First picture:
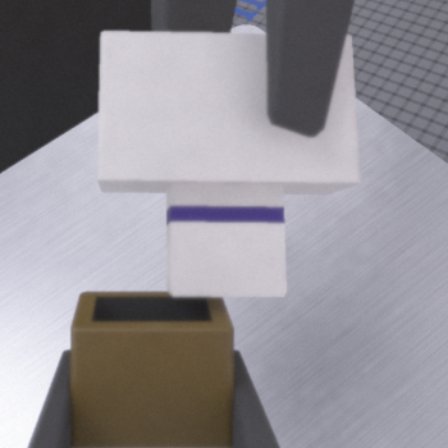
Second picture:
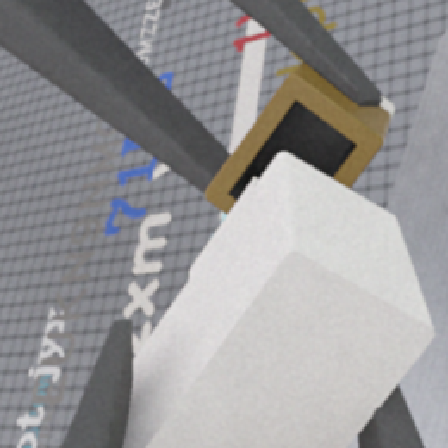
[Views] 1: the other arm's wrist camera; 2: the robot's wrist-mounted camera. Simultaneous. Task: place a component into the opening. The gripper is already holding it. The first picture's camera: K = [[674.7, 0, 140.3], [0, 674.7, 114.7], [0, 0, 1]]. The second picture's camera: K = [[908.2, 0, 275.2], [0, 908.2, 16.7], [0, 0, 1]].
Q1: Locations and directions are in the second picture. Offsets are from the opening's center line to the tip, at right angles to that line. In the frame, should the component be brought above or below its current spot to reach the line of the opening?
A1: Above
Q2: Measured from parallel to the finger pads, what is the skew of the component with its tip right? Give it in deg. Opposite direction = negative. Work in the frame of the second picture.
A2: 0.0
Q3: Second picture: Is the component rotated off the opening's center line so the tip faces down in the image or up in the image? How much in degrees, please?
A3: up, 9.8°
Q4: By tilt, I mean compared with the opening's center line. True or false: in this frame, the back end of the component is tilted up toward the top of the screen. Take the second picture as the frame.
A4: False
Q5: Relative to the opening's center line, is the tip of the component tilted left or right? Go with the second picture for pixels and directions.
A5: left
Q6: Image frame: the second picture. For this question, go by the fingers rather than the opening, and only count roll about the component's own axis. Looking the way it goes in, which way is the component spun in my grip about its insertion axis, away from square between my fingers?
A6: Clockwise
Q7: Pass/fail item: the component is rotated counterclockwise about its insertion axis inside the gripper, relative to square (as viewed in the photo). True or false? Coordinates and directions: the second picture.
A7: False
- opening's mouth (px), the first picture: (151, 308)
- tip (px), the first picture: (224, 295)
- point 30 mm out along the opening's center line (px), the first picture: (151, 162)
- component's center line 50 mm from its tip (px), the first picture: (219, 62)
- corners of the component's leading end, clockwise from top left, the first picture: (169, 293), (269, 294), (283, 297), (173, 296)
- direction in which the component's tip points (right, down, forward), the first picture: [-0.01, 0.98, -0.22]
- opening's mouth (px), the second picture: (291, 169)
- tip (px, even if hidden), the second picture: (252, 238)
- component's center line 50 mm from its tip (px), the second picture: (256, 420)
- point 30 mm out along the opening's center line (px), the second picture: (257, 219)
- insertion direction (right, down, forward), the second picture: [0.19, -0.10, 0.98]
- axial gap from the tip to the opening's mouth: 2.1 mm
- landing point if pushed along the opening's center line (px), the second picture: (255, 234)
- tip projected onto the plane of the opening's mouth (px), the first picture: (223, 305)
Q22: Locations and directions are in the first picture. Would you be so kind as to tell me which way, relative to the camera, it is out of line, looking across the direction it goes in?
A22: Away from the camera
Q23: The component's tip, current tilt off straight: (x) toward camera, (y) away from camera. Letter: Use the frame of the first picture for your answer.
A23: x
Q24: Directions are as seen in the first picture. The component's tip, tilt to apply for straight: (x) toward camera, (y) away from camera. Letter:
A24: y
